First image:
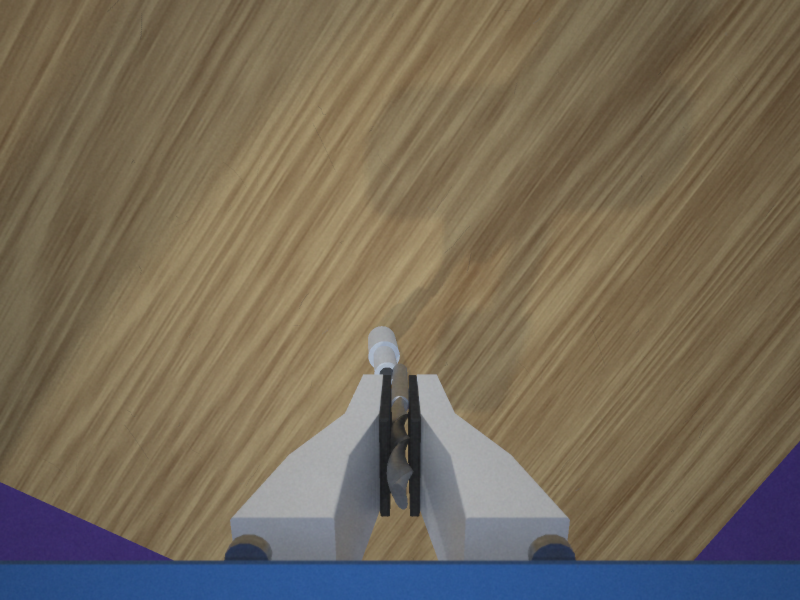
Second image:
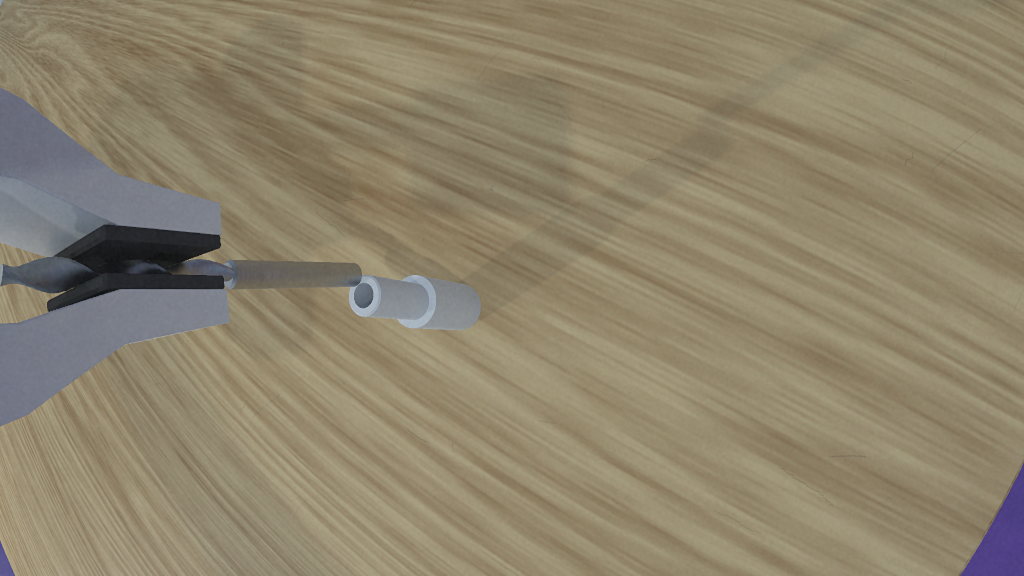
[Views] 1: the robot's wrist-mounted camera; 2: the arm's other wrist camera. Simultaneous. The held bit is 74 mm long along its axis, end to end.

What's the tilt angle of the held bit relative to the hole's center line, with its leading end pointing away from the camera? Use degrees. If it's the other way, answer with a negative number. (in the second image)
-3
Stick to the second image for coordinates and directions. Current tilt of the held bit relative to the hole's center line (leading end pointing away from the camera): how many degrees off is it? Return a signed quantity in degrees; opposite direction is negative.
-3
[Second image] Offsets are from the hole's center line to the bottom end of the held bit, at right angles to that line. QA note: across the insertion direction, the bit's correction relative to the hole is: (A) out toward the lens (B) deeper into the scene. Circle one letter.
A
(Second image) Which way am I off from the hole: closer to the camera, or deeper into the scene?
Deeper into the scene.
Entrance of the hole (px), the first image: (386, 374)
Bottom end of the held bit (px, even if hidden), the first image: (400, 370)
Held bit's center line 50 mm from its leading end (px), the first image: (400, 432)
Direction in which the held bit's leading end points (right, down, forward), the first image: [0.00, -0.12, 0.99]
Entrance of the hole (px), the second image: (363, 295)
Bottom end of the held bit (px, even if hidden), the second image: (354, 274)
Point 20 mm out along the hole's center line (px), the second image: (297, 287)
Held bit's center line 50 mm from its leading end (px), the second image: (144, 274)
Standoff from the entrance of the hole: 0 mm
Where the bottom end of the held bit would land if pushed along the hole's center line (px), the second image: (356, 275)
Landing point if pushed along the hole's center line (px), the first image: (399, 369)
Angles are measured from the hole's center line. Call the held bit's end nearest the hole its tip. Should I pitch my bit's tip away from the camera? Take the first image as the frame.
No.
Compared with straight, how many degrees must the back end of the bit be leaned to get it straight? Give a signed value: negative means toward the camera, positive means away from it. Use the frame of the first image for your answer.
+6°
